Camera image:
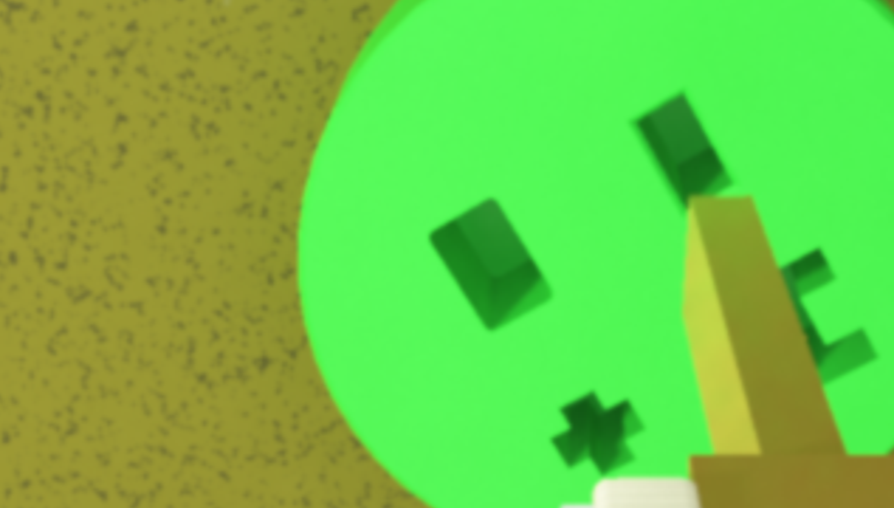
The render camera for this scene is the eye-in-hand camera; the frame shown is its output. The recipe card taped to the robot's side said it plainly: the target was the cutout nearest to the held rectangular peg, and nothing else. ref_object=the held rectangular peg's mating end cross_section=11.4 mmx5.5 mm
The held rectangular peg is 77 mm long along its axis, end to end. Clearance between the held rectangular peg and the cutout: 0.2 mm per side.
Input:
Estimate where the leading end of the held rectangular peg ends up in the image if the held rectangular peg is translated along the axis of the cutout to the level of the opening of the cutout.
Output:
(692, 150)
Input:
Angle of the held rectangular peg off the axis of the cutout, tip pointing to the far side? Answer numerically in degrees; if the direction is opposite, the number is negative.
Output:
-1.0
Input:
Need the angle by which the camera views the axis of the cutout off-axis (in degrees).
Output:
17.8 deg
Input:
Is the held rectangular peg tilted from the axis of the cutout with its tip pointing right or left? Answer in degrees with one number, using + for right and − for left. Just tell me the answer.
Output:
-1.3
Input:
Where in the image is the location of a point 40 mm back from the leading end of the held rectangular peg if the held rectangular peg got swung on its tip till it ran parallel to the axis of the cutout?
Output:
(761, 453)
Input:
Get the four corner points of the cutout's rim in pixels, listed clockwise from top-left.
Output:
(635, 123), (684, 94), (735, 186), (686, 213)
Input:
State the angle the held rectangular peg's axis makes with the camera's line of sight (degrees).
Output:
22.1 deg
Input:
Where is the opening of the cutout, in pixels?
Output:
(685, 154)
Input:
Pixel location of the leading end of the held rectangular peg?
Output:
(716, 255)
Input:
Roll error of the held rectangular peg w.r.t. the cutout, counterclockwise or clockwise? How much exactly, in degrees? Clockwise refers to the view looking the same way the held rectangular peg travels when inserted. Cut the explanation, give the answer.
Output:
Clockwise, 30.8 deg
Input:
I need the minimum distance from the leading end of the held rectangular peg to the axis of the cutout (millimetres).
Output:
1 mm
